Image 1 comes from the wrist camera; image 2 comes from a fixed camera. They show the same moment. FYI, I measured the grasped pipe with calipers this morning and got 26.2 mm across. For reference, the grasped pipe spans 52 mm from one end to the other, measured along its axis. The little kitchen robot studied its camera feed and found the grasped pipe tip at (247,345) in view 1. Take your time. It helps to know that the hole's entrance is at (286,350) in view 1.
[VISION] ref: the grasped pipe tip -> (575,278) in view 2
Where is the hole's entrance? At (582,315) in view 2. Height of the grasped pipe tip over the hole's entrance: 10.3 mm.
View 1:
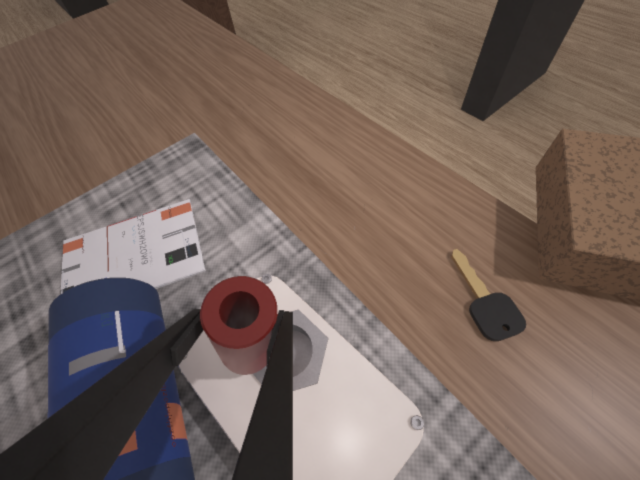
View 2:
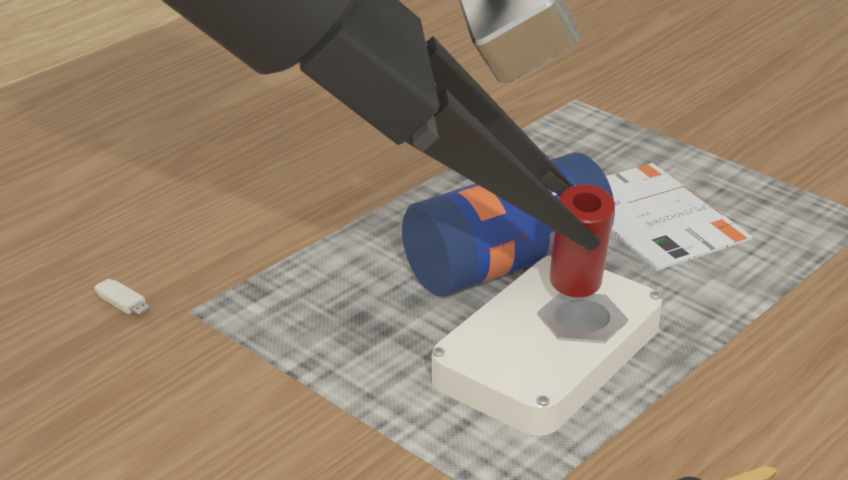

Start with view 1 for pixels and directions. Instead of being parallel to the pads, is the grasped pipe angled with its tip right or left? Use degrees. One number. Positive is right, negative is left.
-8
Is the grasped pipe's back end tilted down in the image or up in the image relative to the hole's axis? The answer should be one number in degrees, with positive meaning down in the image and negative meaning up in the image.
1
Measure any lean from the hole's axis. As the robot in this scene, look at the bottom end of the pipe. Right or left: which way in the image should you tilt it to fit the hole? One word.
right
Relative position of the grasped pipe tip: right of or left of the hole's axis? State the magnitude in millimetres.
17.2 mm left
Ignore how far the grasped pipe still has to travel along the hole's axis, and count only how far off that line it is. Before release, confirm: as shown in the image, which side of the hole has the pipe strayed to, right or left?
Left
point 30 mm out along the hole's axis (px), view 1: (274,332)
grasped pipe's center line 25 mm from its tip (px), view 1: (244,331)
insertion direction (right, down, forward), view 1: [0.08, 0.52, 0.85]
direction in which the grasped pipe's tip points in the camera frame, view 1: [-0.13, 0.51, 0.85]
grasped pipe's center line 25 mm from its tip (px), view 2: (581,242)
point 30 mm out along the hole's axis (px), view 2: (587,264)
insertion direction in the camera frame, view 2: [-0.01, 0.84, 0.54]
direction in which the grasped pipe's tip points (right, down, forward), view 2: [-0.03, 0.71, 0.70]
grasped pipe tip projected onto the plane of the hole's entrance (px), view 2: (574,295)
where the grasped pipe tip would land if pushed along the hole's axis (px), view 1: (252,351)
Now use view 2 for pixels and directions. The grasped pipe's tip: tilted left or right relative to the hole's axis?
left
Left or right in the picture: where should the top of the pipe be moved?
Left
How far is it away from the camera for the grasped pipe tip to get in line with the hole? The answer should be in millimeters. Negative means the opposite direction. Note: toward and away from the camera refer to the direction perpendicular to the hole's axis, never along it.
-16.5
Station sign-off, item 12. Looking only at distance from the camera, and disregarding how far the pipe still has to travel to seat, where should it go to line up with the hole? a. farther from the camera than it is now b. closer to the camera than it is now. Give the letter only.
b
